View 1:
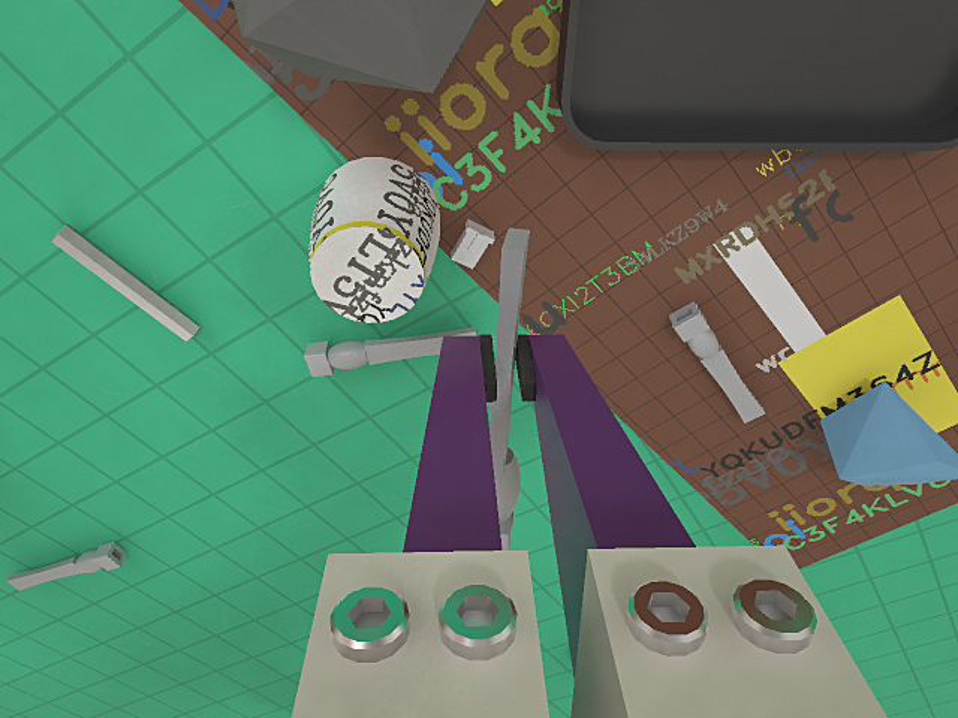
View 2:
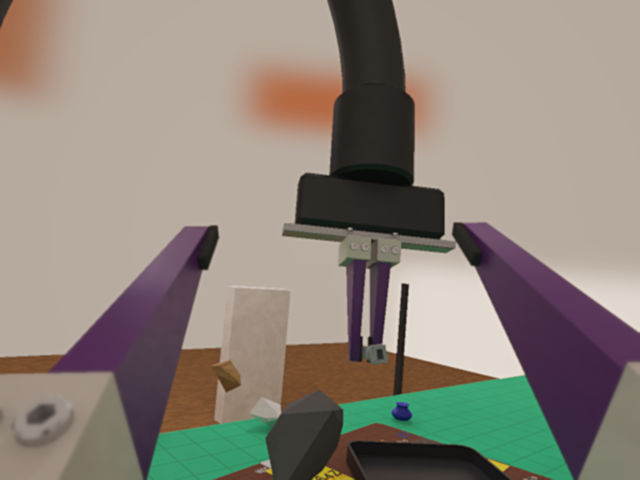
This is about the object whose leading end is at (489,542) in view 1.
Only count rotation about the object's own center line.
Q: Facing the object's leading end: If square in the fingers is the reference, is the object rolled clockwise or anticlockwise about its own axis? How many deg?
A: anticlockwise, 11 degrees

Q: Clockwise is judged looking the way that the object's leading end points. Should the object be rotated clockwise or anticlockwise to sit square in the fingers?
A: anticlockwise
